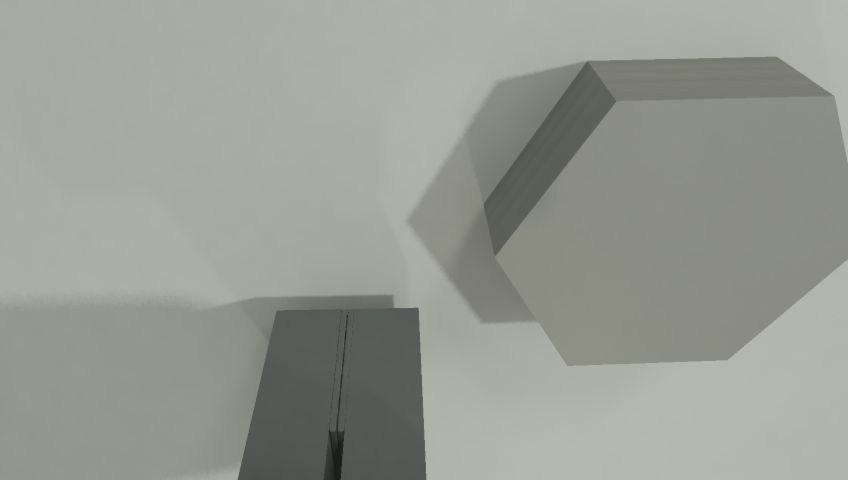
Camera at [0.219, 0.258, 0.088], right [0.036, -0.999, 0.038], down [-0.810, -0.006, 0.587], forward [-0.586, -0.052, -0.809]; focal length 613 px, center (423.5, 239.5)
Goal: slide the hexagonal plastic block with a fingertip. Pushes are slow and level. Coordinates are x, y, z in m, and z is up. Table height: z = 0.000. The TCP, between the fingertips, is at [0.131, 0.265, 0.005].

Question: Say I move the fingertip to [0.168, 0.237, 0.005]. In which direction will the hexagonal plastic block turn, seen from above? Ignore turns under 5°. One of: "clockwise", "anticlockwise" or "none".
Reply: clockwise
